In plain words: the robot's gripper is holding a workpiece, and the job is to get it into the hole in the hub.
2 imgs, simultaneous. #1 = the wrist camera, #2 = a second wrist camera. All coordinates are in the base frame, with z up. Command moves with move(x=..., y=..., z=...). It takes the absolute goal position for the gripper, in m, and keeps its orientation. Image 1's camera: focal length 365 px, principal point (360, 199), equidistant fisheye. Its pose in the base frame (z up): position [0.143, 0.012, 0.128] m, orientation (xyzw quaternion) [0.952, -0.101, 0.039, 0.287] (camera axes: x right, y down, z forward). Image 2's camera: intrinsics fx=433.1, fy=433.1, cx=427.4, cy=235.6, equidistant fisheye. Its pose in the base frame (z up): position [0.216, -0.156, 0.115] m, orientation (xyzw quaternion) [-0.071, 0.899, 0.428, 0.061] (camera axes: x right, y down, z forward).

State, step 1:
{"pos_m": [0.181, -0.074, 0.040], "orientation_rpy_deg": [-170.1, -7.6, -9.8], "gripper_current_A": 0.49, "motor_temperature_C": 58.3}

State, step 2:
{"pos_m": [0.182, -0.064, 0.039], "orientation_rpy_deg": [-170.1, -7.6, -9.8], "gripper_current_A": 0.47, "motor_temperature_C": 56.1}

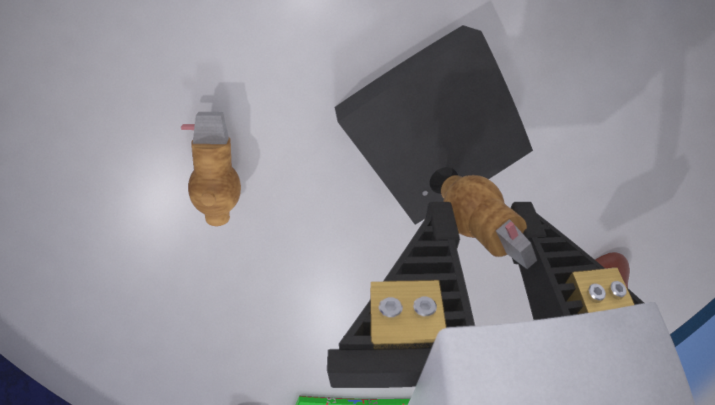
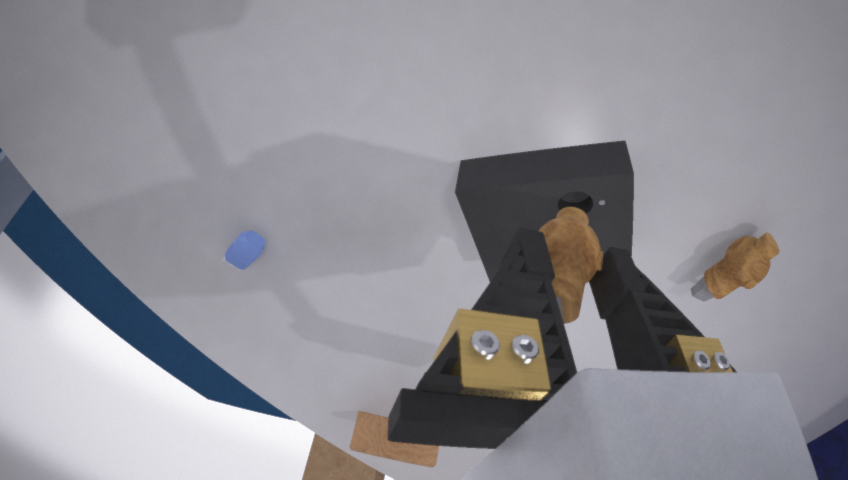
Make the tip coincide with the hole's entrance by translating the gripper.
move(x=0.181, y=-0.064, z=0.033)

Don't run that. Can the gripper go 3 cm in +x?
move(x=0.212, y=-0.064, z=0.039)
